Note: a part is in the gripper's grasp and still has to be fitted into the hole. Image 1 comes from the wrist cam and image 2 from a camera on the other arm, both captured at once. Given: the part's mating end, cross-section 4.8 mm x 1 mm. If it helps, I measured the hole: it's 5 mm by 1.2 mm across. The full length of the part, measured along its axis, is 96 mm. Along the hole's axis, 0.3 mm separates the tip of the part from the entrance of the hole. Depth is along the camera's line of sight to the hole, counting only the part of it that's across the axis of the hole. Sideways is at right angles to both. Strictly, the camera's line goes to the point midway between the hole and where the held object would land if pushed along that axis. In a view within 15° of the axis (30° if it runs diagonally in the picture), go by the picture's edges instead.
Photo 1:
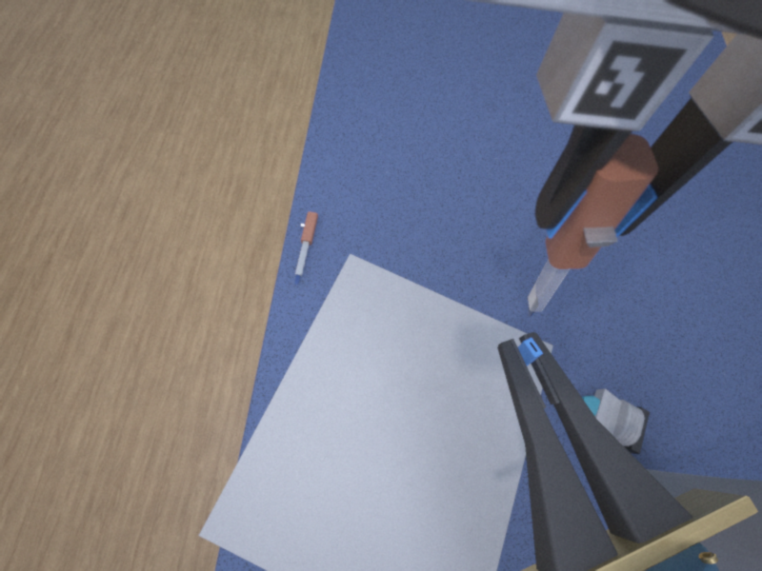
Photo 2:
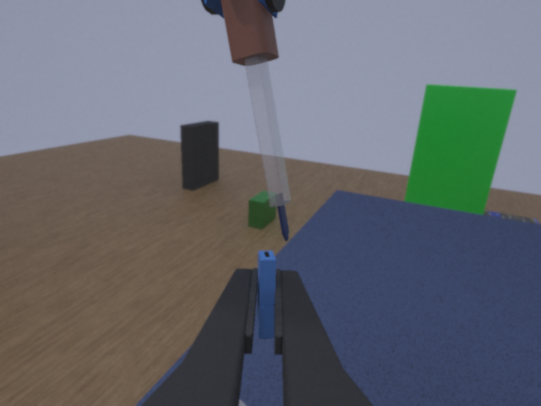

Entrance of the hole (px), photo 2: [266, 254]
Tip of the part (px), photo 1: [528, 313]
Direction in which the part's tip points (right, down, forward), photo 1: [0.16, 0.43, 0.89]
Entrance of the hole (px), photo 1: [533, 346]

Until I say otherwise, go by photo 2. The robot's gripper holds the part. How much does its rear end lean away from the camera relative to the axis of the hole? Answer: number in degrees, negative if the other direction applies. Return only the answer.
-1.4
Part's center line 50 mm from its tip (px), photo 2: [259, 81]

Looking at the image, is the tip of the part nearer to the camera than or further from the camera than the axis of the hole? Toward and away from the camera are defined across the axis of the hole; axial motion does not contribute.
Further

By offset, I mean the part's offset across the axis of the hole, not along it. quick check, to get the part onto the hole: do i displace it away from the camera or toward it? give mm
toward the camera, 14.7 mm
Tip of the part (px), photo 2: [286, 240]
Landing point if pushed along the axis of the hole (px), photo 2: [286, 241]
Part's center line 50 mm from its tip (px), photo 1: [561, 260]

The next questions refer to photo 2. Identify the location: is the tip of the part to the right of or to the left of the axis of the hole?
Right

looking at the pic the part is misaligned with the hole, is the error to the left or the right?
to the right

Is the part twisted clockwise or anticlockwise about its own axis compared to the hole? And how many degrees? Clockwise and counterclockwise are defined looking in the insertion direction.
Clockwise, 27.7 degrees
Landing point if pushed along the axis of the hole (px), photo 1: [528, 314]
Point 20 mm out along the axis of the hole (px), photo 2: [268, 184]
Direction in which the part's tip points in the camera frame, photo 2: [0.17, 0.97, 0.18]
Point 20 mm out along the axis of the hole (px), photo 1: [553, 328]

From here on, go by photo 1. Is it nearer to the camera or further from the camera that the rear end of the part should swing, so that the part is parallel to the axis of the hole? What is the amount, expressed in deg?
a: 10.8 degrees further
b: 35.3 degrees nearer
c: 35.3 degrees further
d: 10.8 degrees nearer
a

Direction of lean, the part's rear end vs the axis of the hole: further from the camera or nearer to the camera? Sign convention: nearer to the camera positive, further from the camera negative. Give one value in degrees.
10.8
